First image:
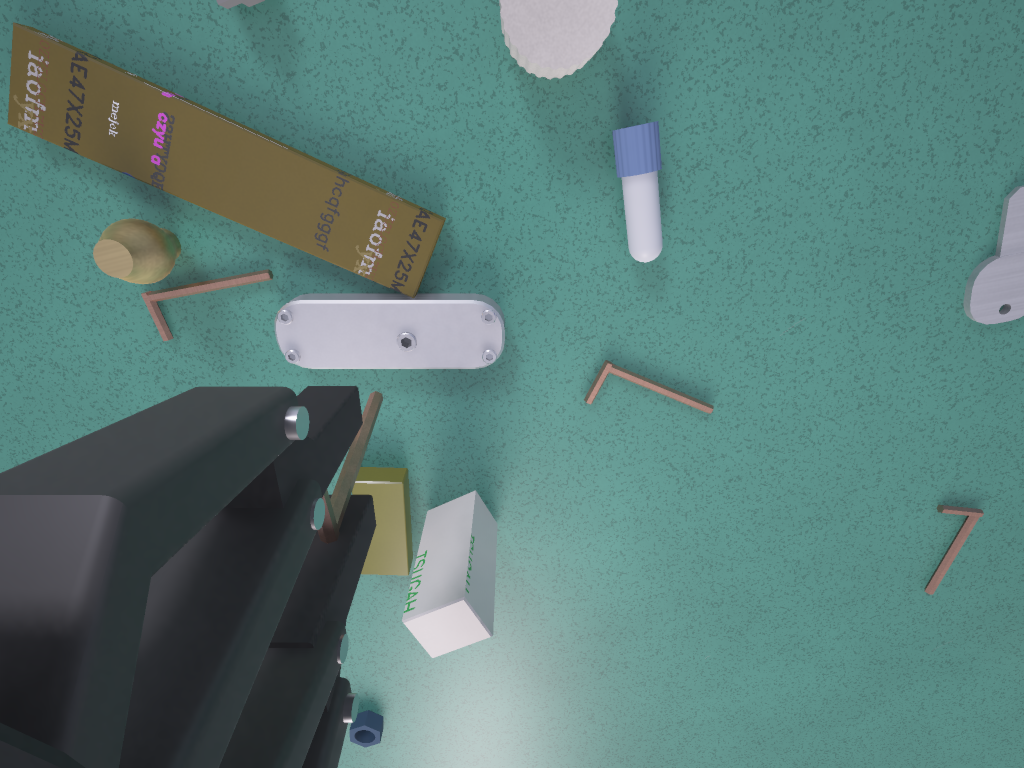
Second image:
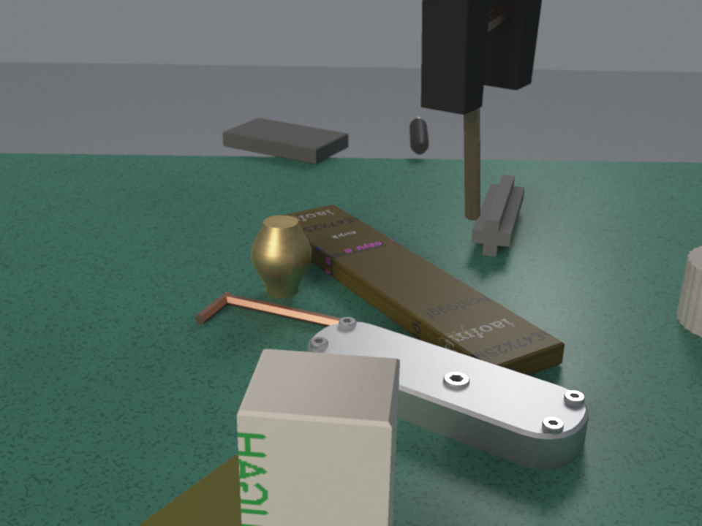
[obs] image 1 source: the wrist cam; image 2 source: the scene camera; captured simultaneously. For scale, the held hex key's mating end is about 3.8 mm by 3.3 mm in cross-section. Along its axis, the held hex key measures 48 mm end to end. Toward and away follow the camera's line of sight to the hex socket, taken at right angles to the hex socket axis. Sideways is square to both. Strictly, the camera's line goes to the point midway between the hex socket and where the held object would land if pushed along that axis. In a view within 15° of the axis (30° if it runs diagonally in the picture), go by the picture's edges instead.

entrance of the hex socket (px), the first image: x=406, y=342
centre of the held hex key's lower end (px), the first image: x=376, y=396
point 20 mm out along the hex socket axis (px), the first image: x=394, y=363
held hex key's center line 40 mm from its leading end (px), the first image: x=336, y=508
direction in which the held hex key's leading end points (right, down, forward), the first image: [0.00, -0.57, 0.82]
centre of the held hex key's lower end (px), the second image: x=472, y=217
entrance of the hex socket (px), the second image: x=456, y=378
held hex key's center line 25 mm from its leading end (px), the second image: x=471, y=123
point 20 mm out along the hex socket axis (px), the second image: x=461, y=311
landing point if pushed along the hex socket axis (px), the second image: x=459, y=377
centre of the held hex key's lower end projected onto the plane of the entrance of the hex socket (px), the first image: x=407, y=340
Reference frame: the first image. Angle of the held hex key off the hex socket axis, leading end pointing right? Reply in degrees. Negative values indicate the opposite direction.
-5.4
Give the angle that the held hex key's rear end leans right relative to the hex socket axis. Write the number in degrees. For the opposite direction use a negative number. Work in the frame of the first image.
+5.4
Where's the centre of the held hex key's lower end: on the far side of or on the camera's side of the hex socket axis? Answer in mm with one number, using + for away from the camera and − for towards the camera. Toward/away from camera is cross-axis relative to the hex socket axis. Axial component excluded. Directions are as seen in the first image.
-1.1
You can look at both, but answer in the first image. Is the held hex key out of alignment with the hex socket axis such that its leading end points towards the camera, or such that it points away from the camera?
towards
